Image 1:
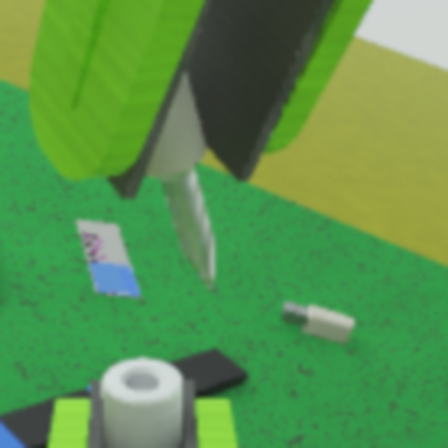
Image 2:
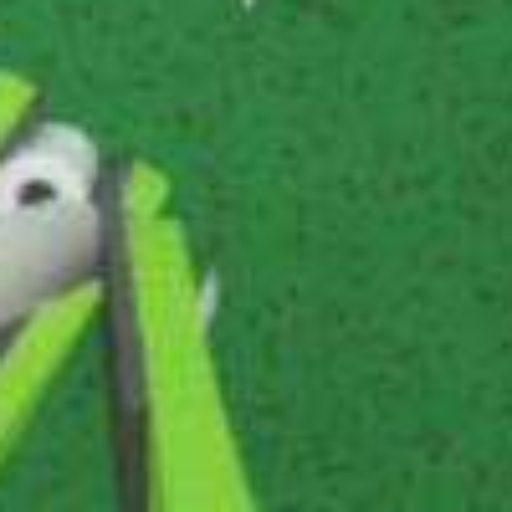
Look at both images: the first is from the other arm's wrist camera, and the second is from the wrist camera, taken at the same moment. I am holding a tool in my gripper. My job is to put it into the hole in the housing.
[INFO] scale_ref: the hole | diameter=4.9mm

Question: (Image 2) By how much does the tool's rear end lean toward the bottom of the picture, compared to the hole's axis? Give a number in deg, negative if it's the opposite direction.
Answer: -4
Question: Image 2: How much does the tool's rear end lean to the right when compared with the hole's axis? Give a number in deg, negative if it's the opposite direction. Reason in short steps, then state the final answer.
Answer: Tip at [137, 216]
30 mm back along its center line: [28, 258]
If it were straight, that would be at [122, 287]
The difference has a component of 94.6 px to the left
At about 11.27 px/mm, that's 94.6 / 11.27 = 8.4 mm
Its rear end leans asin(8.4 / 30) = 16° that way, so its tip points to the right
=> -16
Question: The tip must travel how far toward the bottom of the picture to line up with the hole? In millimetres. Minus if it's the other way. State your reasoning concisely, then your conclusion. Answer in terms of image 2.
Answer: Tip at [137, 216], hole at [37, 202]
Gap along the axis ≈ 10.0 mm
Pushed straight in, it lands at [141, 197]
Its miss has a component of 6.5 px toward the top of the picture
Scale that way ≈ 8.79 px/mm
Offset = 6.5 / 8.79 = 0.7 mm
=> 0.7
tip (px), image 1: [210, 287]
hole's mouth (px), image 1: [142, 379]
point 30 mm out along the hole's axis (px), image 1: [142, 169]
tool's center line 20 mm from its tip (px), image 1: [172, 159]
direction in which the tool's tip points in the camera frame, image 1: [0.27, 0.76, 0.60]
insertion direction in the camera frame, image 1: [0.00, 0.85, 0.53]
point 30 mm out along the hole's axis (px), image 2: [4, 265]
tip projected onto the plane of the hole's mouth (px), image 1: [208, 350]
